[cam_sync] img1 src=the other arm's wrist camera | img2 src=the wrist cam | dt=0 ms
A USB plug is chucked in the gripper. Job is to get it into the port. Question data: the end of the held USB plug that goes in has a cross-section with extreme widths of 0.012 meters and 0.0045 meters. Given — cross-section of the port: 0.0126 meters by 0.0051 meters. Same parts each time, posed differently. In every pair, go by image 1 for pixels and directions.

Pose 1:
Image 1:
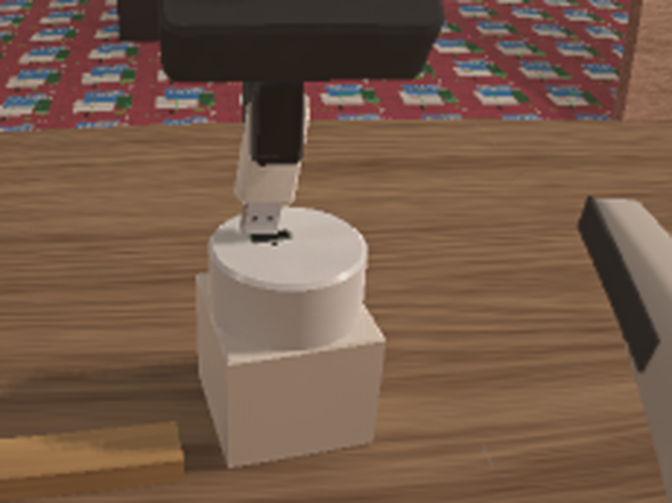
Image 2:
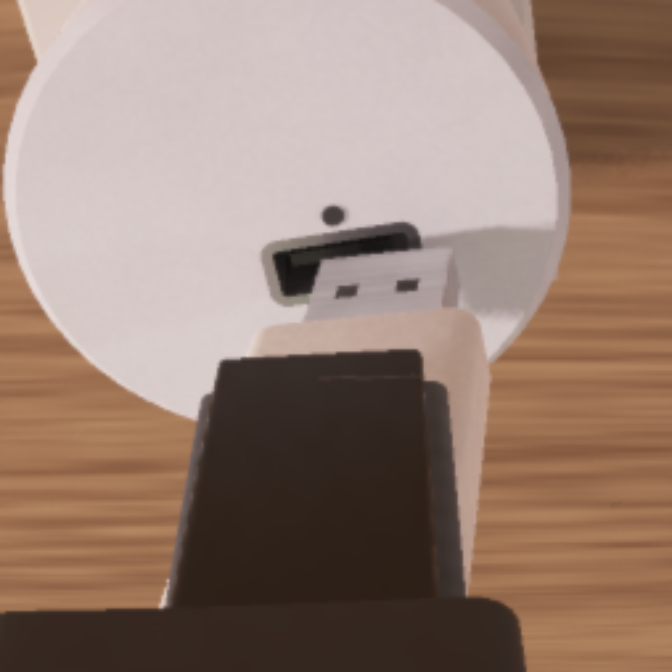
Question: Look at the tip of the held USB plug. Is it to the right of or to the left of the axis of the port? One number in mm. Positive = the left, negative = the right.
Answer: 4

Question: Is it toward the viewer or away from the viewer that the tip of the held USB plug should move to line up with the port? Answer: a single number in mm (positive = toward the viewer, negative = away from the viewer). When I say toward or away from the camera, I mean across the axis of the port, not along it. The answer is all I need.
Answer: -1

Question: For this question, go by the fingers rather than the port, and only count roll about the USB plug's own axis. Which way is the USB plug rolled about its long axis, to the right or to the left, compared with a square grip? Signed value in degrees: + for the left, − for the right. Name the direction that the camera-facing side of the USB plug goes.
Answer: -8.9

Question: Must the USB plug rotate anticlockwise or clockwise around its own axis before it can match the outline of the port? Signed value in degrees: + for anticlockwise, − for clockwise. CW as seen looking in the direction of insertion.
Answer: -2.8

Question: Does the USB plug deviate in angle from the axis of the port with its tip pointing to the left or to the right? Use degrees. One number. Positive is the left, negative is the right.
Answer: 8.3

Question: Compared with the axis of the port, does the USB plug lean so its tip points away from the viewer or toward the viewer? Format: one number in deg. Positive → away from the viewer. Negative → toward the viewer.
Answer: -4.1
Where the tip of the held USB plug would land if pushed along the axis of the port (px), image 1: (257, 237)

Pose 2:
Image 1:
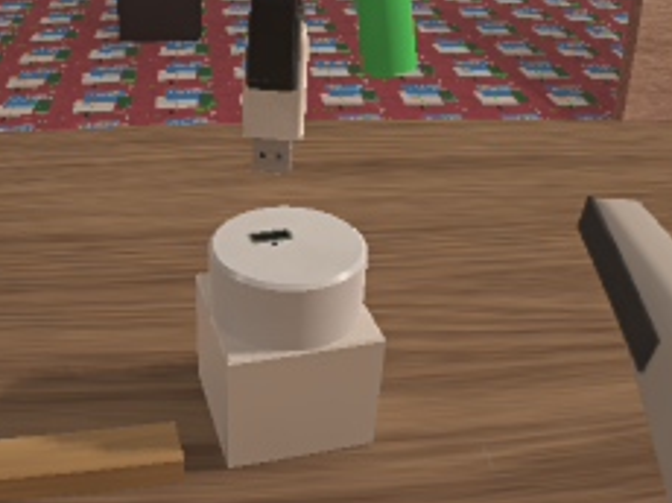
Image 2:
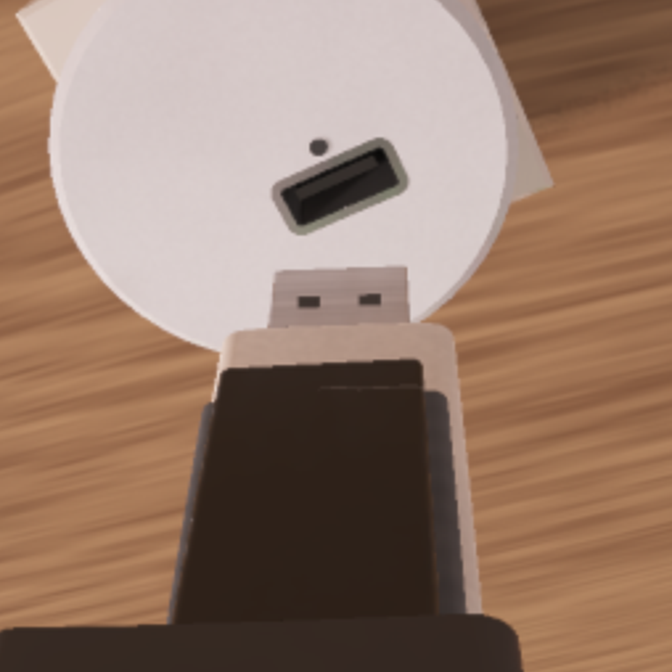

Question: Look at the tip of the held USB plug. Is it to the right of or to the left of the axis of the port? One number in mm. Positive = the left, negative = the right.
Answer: 0

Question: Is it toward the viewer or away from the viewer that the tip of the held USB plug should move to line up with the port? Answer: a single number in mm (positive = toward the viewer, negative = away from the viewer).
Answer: 0

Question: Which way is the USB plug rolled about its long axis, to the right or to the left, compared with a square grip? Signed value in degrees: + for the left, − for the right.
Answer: 1.2

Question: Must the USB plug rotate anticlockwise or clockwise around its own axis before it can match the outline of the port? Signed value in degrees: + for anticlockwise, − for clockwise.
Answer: 22.5

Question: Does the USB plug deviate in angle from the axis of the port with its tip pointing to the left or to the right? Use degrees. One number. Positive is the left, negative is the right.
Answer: 1.8

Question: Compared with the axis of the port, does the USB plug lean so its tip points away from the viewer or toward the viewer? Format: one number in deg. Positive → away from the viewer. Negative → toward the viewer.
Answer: -4.7
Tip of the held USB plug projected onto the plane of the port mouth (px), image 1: (269, 236)

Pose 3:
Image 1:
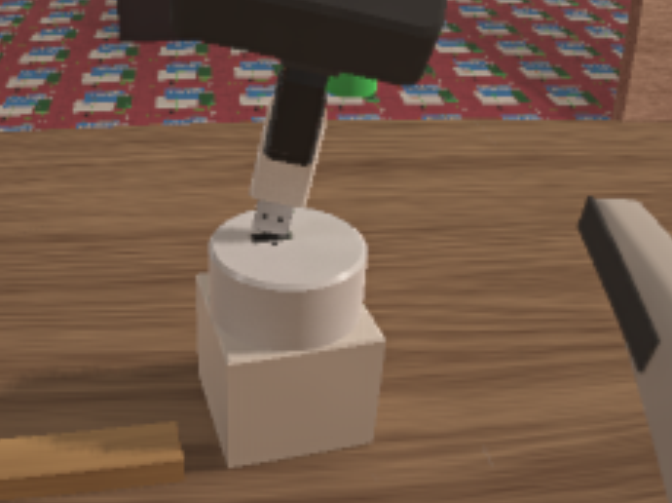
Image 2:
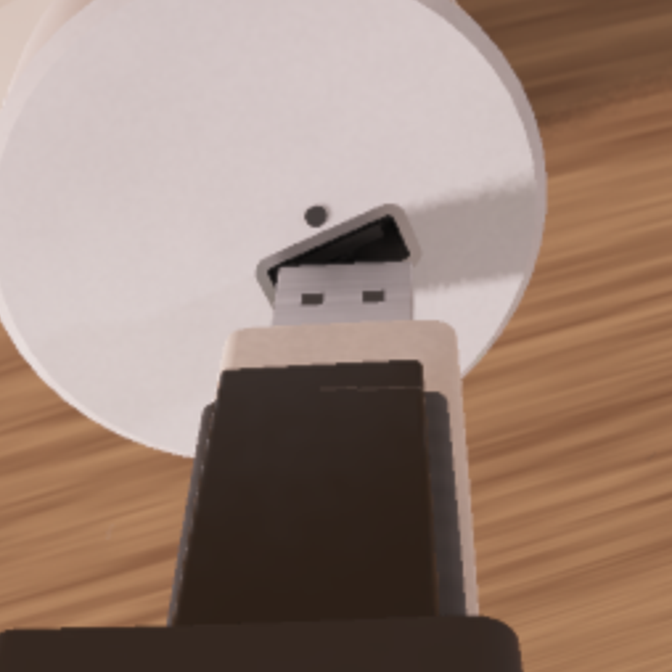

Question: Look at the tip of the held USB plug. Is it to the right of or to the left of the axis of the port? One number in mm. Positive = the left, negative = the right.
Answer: 0

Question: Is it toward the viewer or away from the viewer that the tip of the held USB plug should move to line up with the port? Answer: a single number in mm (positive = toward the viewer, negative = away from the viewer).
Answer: 2

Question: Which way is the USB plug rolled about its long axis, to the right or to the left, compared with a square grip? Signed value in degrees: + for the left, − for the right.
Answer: 0.0

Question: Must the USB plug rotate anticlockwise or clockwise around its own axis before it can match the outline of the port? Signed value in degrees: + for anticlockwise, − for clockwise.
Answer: 18.3

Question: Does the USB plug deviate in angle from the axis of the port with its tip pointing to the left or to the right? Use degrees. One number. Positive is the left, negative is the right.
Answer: 11.1

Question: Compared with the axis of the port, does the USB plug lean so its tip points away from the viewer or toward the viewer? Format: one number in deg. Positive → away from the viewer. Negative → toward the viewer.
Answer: -3.4
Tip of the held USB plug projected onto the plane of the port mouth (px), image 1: (269, 233)

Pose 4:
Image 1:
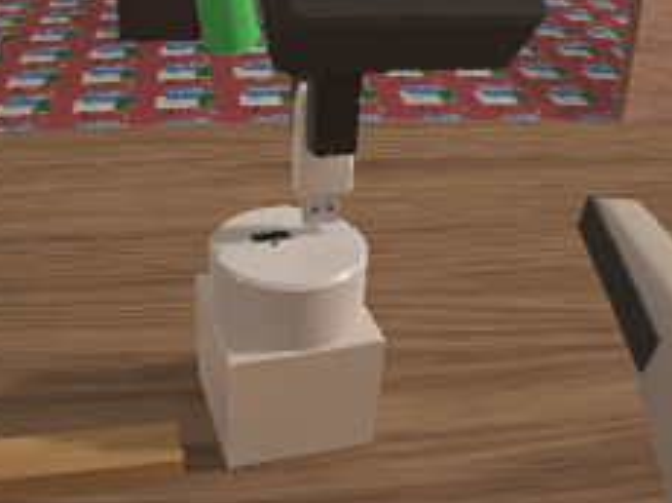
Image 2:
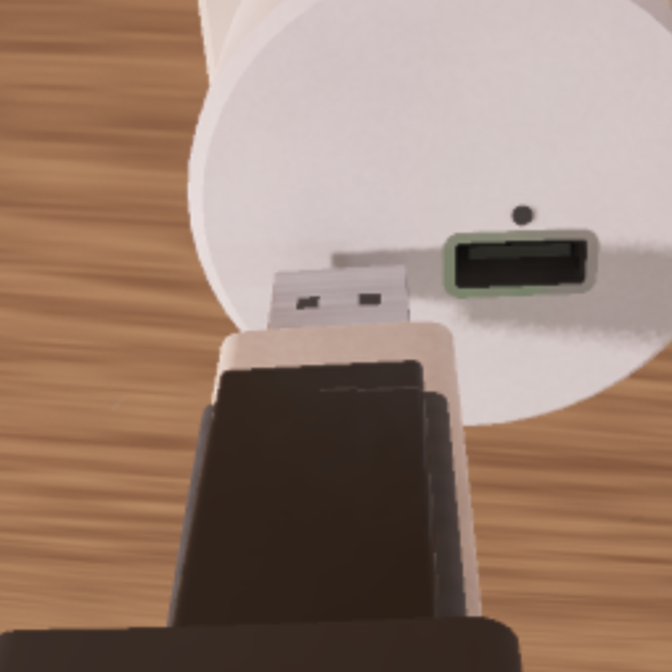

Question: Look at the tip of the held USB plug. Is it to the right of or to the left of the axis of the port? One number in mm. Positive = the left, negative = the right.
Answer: -16

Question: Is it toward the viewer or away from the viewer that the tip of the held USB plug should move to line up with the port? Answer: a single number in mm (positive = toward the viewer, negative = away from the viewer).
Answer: 4

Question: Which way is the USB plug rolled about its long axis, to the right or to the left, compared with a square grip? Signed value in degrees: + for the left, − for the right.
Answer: 0.0

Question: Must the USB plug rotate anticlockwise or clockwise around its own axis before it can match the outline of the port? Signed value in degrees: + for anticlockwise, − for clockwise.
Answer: 0.0

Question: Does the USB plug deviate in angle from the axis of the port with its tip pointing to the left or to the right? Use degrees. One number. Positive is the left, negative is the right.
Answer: 0.0

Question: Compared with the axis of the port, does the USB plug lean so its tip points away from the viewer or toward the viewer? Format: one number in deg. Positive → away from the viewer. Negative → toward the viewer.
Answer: 0.0
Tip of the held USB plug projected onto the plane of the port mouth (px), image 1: (319, 231)

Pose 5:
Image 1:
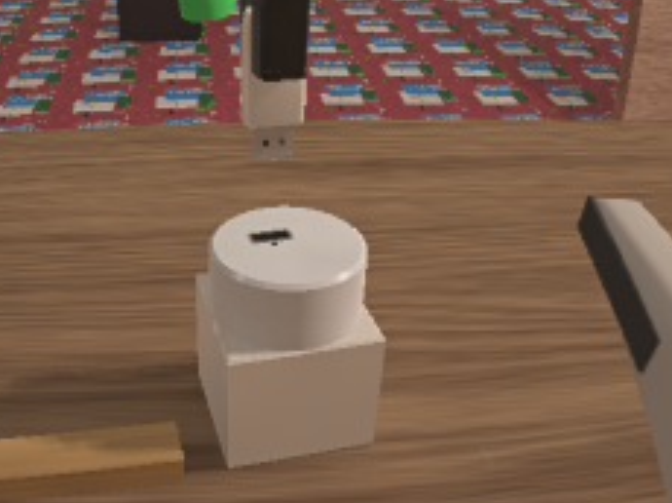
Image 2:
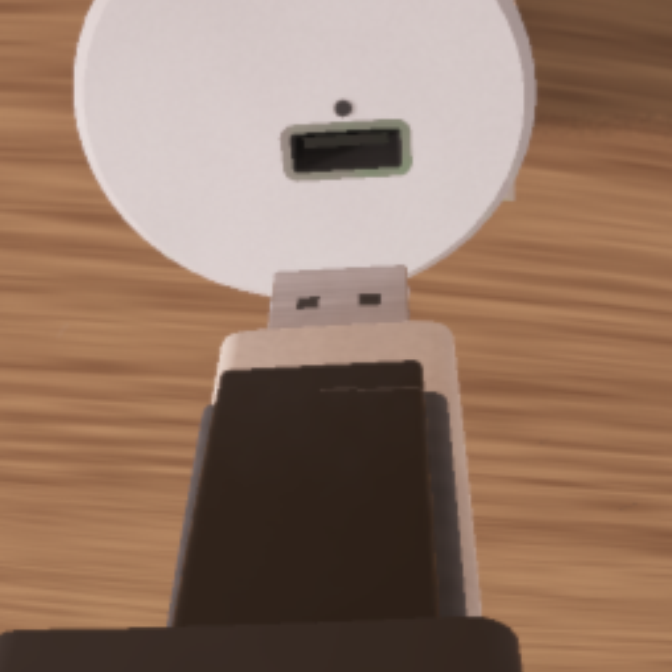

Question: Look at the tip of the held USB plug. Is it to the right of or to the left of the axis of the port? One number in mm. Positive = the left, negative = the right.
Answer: 0

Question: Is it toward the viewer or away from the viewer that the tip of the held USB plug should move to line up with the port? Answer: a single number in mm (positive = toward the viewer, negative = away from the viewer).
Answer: 0

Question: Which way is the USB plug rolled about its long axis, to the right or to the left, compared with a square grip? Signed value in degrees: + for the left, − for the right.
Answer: 0.0

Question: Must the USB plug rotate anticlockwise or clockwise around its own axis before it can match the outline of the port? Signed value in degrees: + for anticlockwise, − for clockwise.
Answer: 0.0

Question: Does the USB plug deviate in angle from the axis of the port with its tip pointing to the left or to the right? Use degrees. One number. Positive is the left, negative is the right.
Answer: 0.0

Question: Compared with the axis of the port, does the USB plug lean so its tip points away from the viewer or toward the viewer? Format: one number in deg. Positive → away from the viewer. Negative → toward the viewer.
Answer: 0.0
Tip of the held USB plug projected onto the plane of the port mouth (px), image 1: (270, 236)
